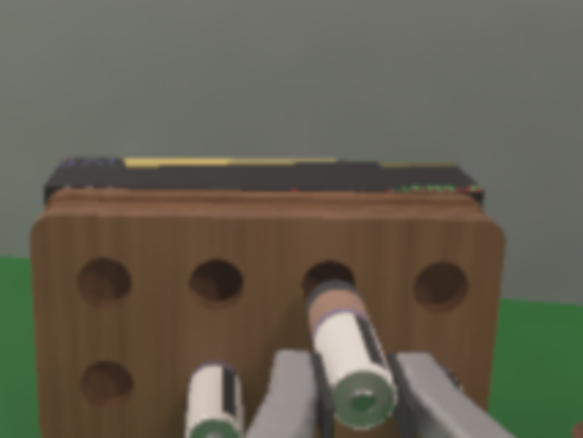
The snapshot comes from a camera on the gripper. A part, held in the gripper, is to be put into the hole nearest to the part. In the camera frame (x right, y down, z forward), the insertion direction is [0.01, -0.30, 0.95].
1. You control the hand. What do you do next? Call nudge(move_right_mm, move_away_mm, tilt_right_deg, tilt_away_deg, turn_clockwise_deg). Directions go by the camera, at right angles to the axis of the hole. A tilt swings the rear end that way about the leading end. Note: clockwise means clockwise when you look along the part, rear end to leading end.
nudge(0.1, 0.0, 0, 0, 0)
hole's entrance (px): x=328, y=286
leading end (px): x=334, y=306
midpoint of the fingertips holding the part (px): x=352, y=371
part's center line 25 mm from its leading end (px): x=346, y=347
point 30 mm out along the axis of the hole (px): x=342, y=331
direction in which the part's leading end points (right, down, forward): [0.00, -0.30, 0.95]
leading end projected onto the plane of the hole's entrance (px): x=328, y=286
